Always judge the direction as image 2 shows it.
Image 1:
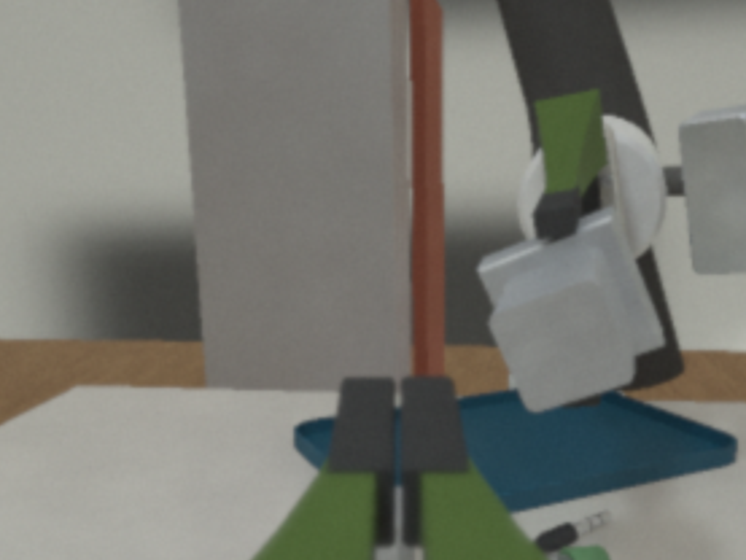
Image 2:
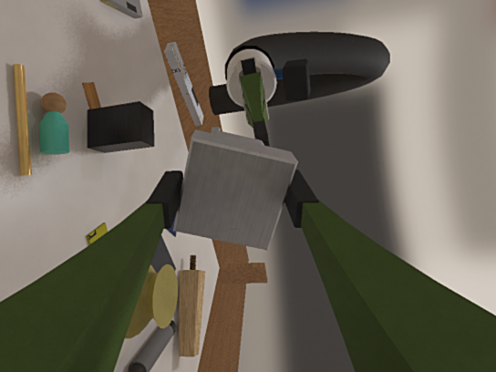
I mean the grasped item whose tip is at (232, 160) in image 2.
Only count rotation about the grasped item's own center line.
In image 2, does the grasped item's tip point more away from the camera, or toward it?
Away
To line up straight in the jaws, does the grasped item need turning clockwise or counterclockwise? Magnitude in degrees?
Counterclockwise, 14°
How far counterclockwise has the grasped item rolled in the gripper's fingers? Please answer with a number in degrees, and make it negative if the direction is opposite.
-14
